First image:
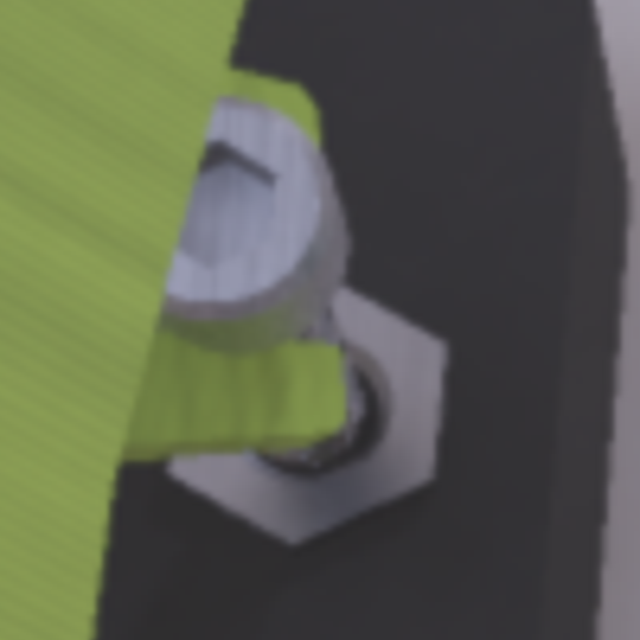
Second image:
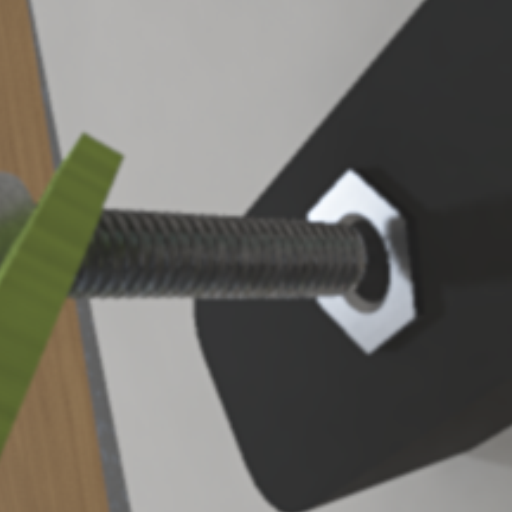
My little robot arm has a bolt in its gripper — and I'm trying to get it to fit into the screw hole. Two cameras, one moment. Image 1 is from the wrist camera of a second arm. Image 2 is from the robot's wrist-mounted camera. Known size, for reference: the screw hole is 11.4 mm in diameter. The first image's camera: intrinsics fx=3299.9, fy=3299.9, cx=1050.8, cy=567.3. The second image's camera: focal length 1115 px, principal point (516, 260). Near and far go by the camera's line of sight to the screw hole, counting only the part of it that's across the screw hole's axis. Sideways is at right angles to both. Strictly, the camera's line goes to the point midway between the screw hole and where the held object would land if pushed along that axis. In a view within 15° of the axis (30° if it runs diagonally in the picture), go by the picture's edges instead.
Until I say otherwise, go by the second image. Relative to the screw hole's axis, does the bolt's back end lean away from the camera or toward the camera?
toward
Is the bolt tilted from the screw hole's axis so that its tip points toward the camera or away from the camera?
away
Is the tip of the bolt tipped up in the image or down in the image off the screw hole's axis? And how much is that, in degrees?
down, 9.4°
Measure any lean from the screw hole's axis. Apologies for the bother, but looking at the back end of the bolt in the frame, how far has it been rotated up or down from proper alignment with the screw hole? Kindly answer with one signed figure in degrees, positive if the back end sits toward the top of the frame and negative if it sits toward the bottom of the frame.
+9.4°
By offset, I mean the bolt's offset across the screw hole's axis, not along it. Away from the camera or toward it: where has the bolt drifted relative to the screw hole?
Toward it
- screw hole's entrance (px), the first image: (309, 408)
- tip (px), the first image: (302, 408)
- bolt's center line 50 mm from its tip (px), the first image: (223, 224)
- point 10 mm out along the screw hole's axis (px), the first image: (285, 352)
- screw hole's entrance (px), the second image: (359, 263)
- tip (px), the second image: (341, 259)
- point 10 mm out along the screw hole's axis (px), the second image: (295, 276)
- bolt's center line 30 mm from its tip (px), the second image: (136, 254)
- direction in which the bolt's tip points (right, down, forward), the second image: [0.62, 0.02, 0.78]
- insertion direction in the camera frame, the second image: [0.72, -0.16, 0.68]
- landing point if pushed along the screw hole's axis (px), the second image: (364, 255)
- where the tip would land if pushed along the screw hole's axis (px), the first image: (310, 428)
